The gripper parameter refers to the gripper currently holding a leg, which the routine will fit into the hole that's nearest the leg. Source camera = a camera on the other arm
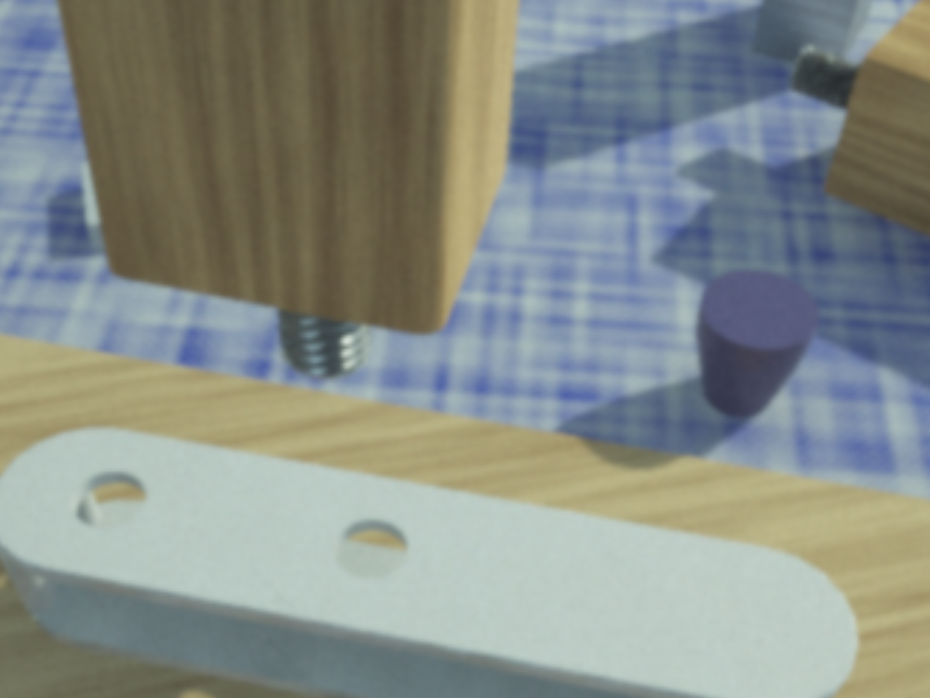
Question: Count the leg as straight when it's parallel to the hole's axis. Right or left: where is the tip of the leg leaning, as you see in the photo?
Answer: left

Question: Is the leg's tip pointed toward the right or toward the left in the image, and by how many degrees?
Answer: Toward the left, 3°

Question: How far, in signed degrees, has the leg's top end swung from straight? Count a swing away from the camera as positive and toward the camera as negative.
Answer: +4°

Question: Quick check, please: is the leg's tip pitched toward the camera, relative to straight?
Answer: Yes

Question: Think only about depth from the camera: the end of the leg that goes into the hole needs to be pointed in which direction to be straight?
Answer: Away from the camera

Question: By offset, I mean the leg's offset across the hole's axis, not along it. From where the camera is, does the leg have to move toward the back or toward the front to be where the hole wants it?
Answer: back

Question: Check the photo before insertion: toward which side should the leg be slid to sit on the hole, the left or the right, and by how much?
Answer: The right, 3.1 mm
